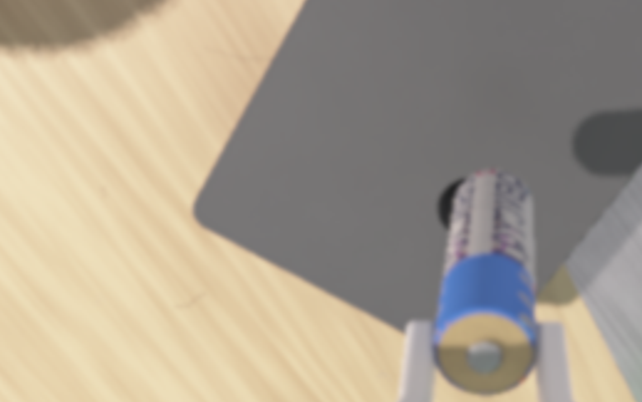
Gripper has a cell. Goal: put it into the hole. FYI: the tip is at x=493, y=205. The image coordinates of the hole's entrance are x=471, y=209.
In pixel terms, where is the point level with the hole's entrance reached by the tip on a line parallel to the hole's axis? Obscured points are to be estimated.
x=492, y=146
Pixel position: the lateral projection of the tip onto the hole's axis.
x=470, y=273
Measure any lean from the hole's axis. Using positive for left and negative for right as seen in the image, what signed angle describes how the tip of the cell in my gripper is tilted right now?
-2°
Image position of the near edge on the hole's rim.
x=472, y=177
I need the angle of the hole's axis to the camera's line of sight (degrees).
27°
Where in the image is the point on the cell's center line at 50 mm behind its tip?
x=484, y=354
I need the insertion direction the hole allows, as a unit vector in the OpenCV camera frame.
[0.00, -0.50, 0.86]
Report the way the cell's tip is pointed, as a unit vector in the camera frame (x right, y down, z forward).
[0.03, -0.46, 0.89]
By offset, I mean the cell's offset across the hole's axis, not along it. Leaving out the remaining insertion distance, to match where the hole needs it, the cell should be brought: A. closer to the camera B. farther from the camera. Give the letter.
B
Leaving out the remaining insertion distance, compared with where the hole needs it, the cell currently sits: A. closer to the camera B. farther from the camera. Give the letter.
A
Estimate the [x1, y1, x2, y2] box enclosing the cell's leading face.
[455, 168, 532, 239]
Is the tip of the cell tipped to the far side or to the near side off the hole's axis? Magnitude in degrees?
far side, 2°
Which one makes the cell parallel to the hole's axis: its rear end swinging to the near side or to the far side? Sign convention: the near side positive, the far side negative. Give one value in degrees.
-2
